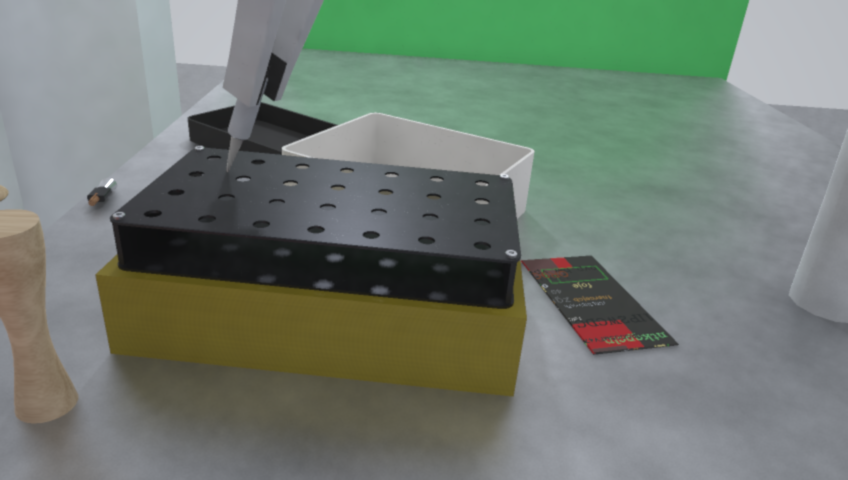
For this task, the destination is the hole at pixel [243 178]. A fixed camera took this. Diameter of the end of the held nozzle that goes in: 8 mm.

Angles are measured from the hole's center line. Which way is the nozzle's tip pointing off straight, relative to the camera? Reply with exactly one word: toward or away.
away
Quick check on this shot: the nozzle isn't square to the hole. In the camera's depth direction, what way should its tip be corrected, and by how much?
Toward the camera, 14°
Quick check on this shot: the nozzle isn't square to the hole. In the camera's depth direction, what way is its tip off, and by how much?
Away from the camera, 14°
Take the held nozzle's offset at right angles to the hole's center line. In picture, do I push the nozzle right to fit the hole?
Yes
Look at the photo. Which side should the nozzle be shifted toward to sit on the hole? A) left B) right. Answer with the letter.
B
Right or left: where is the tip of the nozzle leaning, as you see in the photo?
left
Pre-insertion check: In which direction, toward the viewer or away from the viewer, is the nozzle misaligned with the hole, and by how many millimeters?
Away from the viewer, 12.0 mm
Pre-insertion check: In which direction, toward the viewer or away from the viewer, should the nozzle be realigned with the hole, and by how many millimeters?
Toward the viewer, 12.0 mm
